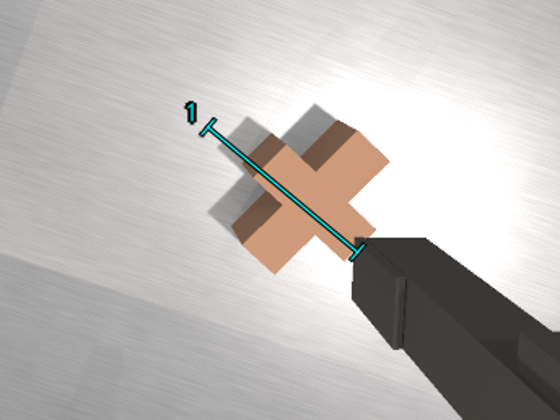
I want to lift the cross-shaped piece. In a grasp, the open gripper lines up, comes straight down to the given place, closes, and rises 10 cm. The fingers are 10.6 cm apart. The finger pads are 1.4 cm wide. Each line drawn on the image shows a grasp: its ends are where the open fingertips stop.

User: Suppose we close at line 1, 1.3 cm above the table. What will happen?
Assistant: It's held firmly, and lifts cleanly.
